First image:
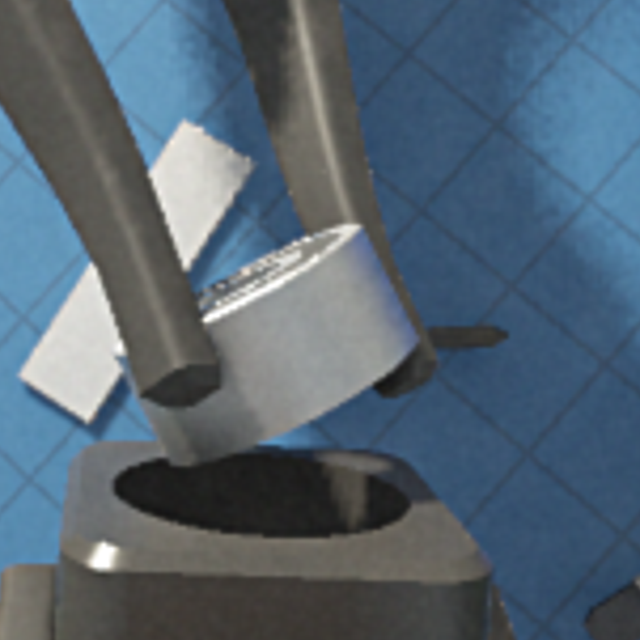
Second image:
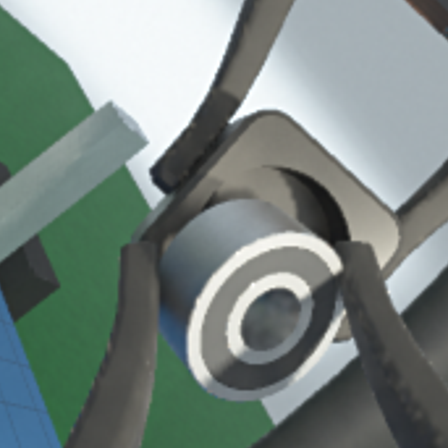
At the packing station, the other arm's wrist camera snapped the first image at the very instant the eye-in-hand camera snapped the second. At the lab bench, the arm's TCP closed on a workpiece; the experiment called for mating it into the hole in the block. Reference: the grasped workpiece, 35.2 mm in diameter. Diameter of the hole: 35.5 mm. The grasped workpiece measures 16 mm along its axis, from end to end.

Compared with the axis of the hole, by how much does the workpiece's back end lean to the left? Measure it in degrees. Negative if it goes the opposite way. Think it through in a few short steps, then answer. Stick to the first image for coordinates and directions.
Leading end at [290, 396]
10 mm back along its center line: [255, 326]
If it were straight, that would be at [295, 318]
The difference has a component of 39.9 px to the left
At about 7.94 px/mm, that's 39.9 / 7.94 = 5.0 mm
Its back end leans asin(5.0 / 10) = 30° that way, so its leading end points to the right
Answer: 30
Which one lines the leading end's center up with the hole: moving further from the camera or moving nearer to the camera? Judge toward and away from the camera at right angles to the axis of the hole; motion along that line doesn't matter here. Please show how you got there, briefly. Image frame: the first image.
The first image: leading end at [290, 396], hole at [259, 490]
The second image: leading end at [230, 278], hole at [273, 247]
Let g be the gap along the axis, d the offset away from the first image's camera, and s the offset to the right in the first image
s ≈ 3.1 mm
In the first image it looks 12.1 mm out along the axis: 0.96 g + 0.27 d = 12.1
In the second image it looks 8.8 mm across the axis (down is positive): 0.87 d - 0.5 s = 8.8
Solving: g = 9.3 mm, d = 11.9 mm
Answer: nearer
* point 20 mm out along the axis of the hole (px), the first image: [269, 325]
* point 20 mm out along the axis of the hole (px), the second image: [296, 256]
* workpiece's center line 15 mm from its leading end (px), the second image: [268, 317]
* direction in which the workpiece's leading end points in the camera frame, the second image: [-0.46, -0.27, 0.85]
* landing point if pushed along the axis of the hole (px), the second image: [222, 273]
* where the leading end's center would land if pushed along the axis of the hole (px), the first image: [286, 466]
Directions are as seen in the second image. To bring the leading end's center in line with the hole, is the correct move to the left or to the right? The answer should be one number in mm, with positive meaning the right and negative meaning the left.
11.1
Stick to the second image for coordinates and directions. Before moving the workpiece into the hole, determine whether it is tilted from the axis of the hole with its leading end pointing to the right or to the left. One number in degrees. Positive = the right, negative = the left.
-19
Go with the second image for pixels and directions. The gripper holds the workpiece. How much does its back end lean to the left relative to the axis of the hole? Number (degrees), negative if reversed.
-19
